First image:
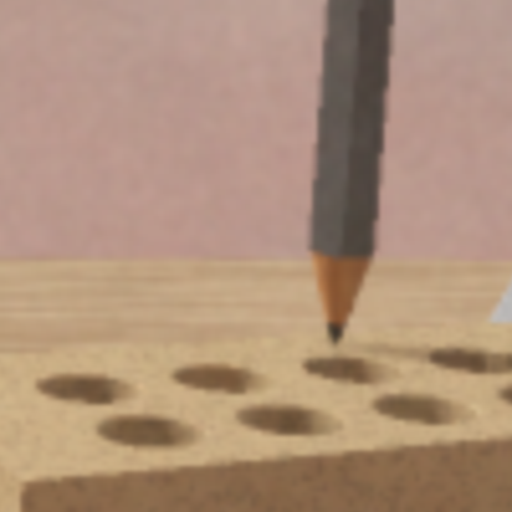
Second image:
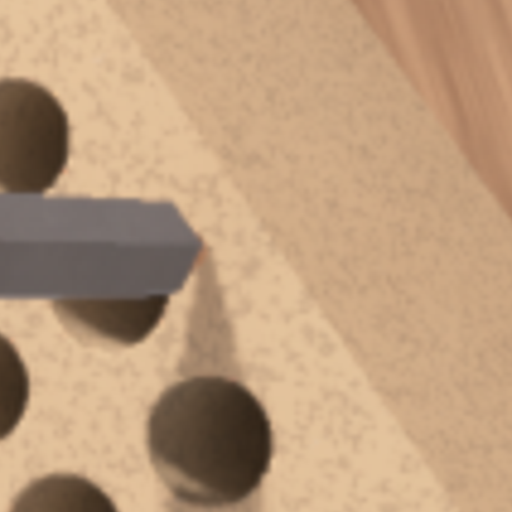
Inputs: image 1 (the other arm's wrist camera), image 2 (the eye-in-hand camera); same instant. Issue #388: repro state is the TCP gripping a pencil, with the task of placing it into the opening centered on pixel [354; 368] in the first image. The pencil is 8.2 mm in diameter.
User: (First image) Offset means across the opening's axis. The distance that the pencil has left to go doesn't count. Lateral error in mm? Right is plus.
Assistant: -2 mm

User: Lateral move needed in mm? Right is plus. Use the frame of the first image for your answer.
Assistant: 2 mm

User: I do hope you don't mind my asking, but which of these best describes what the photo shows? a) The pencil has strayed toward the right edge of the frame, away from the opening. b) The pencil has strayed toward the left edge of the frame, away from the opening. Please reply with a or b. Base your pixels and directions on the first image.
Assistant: b

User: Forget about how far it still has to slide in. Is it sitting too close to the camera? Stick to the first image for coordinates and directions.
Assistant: No
